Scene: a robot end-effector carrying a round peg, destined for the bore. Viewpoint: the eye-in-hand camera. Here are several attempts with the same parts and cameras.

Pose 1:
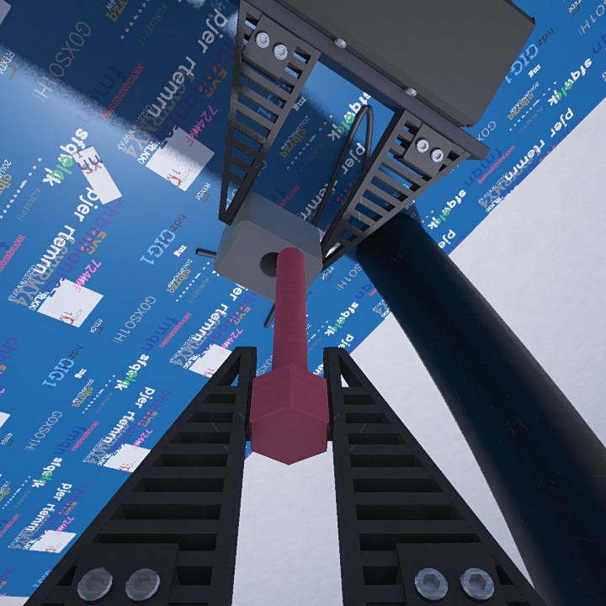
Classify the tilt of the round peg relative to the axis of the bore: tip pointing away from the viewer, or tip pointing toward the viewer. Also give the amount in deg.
3° toward

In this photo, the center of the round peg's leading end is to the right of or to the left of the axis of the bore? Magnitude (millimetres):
6.6 mm right

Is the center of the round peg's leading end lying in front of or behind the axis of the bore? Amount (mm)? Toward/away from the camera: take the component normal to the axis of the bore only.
11.5 mm in front

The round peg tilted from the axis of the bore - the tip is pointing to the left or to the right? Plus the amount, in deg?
0°

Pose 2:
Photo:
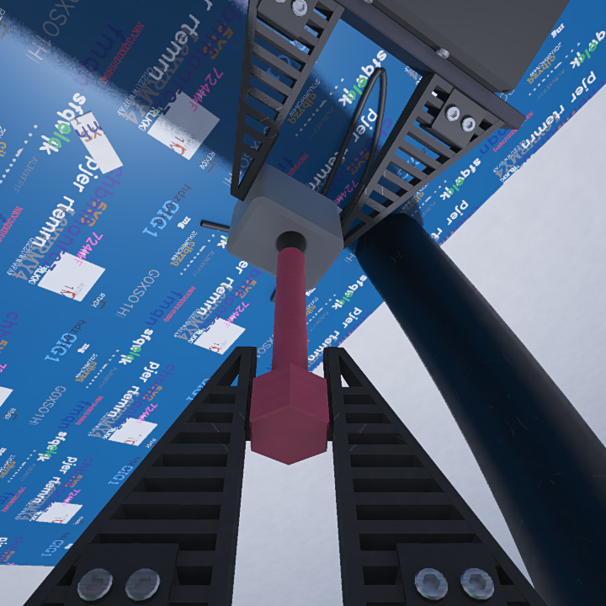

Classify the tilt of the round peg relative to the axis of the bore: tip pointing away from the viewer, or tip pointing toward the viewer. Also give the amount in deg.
0°

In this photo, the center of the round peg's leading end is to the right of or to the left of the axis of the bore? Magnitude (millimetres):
0.0 mm

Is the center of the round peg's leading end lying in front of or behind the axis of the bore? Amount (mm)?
2.6 mm behind

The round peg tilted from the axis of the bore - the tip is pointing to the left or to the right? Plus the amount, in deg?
0°

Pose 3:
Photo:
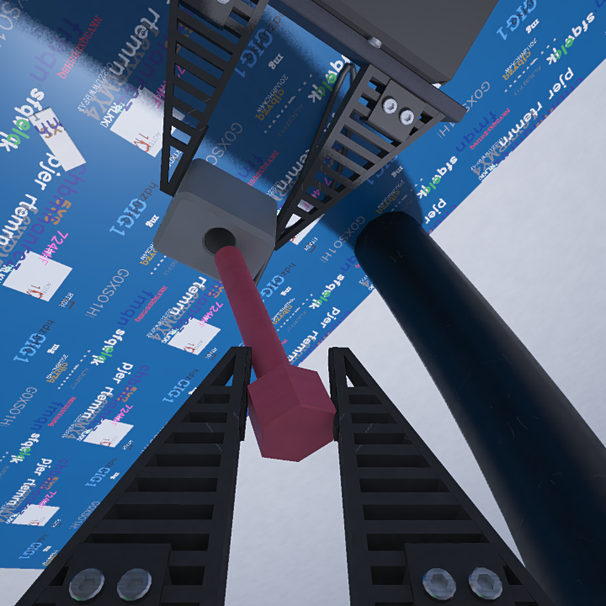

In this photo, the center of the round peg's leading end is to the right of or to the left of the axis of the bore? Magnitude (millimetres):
4.2 mm right

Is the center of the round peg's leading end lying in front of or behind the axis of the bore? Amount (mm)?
4.0 mm behind

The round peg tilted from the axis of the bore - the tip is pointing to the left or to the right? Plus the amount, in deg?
17° left

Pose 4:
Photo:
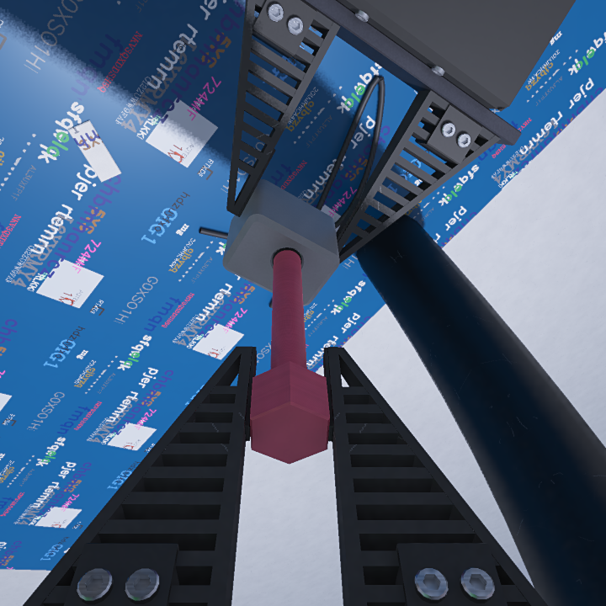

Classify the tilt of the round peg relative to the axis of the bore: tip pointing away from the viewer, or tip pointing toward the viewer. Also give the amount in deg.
1° away

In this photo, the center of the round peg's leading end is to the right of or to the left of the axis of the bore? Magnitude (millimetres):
0.0 mm

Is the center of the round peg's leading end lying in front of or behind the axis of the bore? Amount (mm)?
1.6 mm in front

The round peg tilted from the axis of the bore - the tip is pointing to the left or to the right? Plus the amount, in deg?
1° left

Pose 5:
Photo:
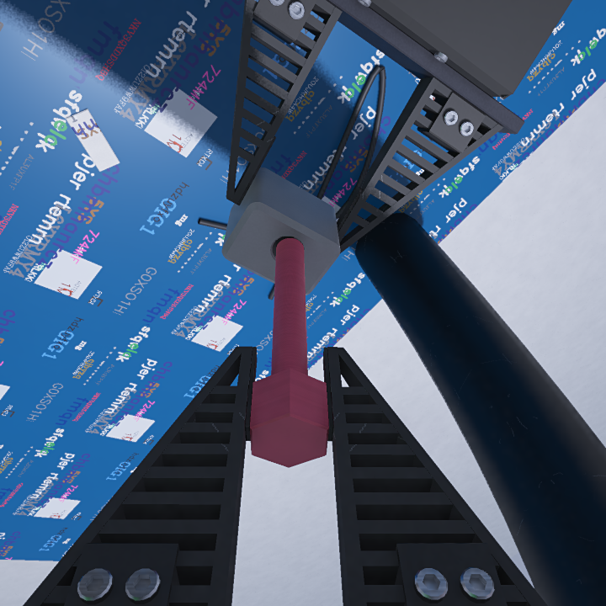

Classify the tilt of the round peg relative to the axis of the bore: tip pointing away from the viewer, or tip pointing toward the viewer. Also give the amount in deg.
3° toward

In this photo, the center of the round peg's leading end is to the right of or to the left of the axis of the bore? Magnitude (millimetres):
1.0 mm right

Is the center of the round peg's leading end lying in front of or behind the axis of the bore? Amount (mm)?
2.5 mm in front

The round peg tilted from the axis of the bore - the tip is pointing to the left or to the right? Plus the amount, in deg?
0°

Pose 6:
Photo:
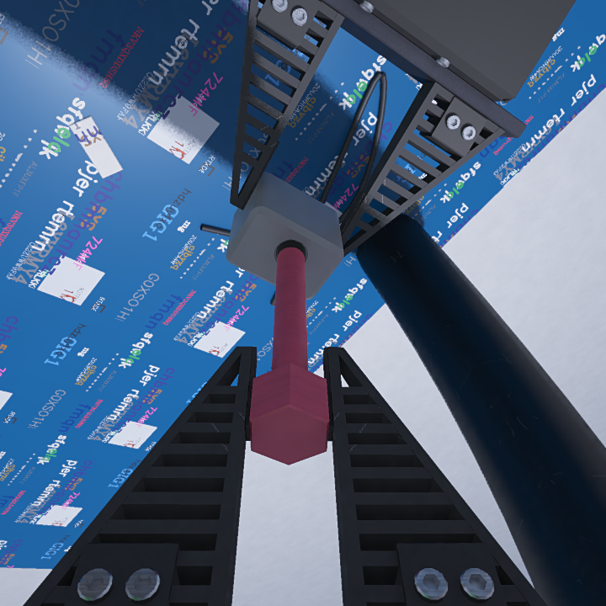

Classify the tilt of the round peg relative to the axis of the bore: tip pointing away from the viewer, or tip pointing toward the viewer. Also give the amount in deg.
0°

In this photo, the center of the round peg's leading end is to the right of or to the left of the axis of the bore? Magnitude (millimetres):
0.0 mm

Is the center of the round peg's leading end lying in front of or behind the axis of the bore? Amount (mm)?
0.0 mm

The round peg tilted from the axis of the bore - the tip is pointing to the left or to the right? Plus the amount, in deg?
0°

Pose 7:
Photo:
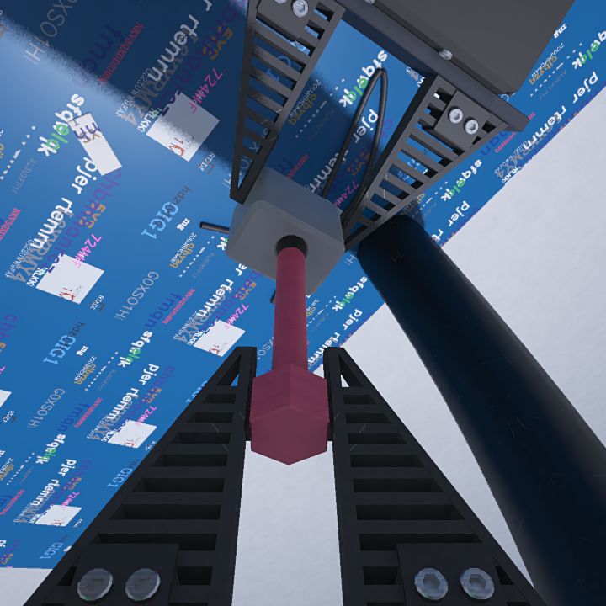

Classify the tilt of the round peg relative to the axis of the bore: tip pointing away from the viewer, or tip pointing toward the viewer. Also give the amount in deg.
0°

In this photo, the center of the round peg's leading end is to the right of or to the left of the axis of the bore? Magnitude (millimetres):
0.1 mm left

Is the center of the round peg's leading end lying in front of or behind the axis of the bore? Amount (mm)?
2.8 mm behind

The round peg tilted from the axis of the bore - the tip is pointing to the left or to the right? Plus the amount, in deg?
0°

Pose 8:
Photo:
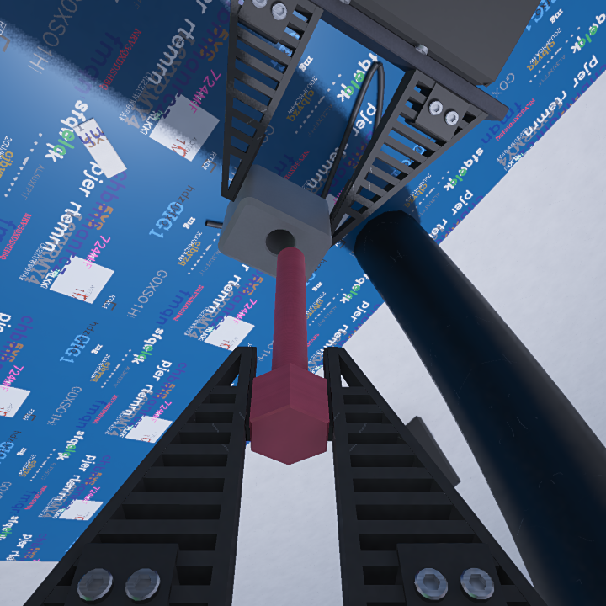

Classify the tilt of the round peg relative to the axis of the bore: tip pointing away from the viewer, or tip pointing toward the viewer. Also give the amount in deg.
1° away

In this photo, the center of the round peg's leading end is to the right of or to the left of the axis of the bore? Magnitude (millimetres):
4.3 mm right

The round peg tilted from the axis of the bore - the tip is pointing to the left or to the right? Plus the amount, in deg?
0°
